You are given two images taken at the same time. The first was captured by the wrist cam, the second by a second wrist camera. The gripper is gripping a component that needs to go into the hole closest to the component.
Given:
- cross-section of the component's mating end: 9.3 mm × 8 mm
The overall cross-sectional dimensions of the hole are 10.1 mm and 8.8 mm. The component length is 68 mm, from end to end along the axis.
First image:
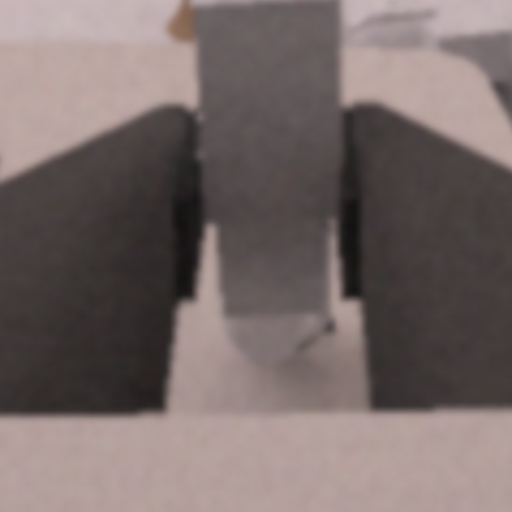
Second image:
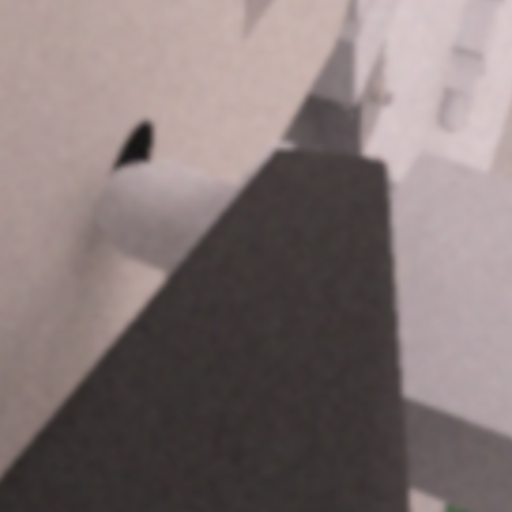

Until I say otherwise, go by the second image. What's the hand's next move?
Swing the component's back end 3 degrees up in the image and 10 degrees away from the camera, pivoting on its tip. Move the component 2.3 mm up in the image and 2.9 mm away from the camera. Then push it straight in.
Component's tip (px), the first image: [267, 343]
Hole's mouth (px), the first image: [271, 324]
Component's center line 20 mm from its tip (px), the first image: [262, 154]
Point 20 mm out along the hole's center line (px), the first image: [285, 120]
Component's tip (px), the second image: [115, 196]
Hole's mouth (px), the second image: [130, 170]
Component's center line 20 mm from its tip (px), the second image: [334, 275]
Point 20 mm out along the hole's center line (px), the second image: [356, 234]
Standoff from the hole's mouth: 0.6 mm
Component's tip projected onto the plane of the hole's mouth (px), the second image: [108, 194]
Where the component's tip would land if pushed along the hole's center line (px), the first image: [267, 349]
